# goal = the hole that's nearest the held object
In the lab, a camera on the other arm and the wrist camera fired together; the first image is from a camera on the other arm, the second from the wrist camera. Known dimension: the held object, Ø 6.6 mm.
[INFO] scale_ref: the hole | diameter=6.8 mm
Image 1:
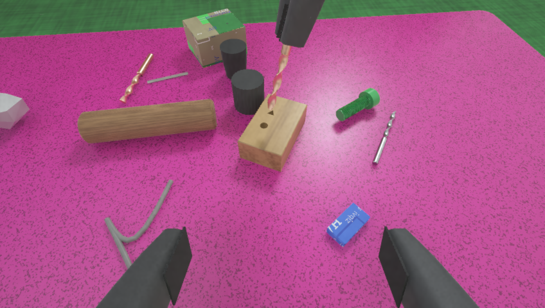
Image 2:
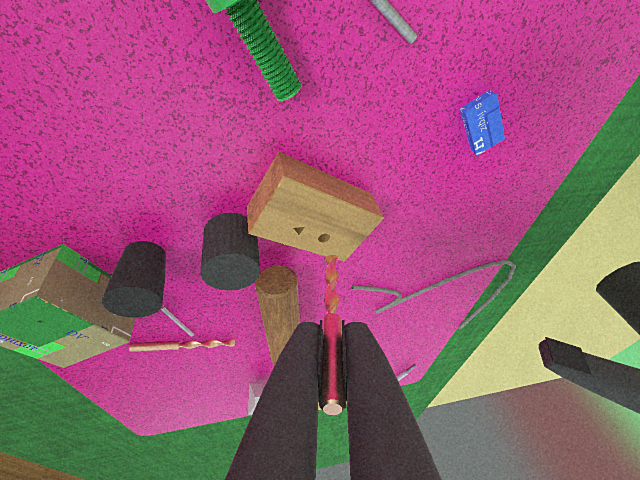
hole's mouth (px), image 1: x=263, y=125
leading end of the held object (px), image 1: x=269, y=108
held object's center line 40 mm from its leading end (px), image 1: x=283, y=59
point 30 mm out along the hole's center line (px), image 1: x=263, y=98
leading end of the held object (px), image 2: x=332, y=257
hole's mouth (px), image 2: x=324, y=238
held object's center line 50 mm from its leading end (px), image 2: x=332, y=331
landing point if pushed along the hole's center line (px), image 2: x=324, y=231
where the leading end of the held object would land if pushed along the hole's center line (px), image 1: x=269, y=124
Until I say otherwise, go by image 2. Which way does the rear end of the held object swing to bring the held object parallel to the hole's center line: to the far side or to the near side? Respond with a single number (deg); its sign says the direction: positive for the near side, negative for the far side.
-19.5
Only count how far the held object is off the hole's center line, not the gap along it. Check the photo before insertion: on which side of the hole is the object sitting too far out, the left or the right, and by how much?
The right, 1.1 mm
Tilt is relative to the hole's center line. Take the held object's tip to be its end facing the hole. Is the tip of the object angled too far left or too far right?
Too far right
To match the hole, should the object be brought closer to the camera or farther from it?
Farther
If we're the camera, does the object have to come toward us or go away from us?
away from us
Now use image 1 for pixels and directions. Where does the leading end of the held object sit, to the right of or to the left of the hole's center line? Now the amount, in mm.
right, 5.1 mm
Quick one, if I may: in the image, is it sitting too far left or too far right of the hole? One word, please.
right
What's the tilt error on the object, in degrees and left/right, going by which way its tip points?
14.5° left
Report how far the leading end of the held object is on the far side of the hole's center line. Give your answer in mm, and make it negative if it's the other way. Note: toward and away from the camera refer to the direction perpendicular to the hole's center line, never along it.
0.8
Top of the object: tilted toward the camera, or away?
Away
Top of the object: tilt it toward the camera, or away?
Toward
